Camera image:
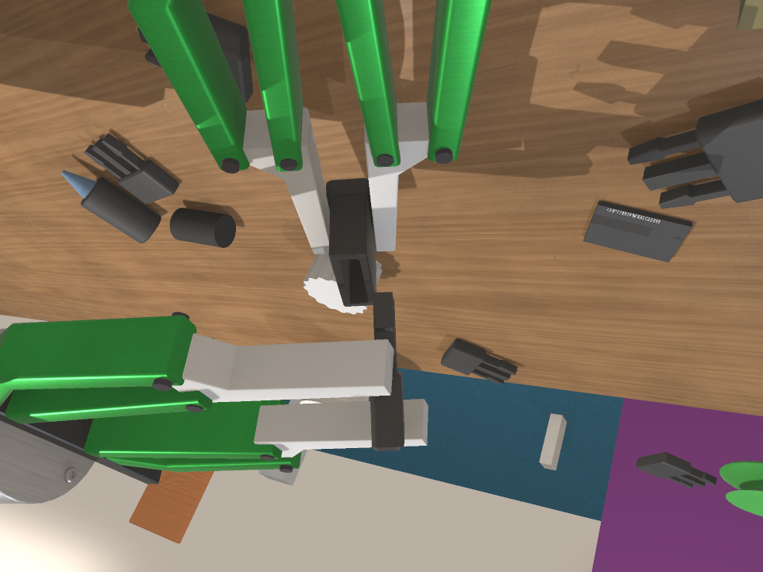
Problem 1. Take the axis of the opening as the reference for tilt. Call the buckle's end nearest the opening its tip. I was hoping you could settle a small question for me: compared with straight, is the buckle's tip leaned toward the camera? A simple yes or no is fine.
Yes
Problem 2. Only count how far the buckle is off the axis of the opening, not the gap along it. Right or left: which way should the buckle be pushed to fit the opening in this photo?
It should be pushed to the left.
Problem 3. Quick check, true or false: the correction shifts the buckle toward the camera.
False
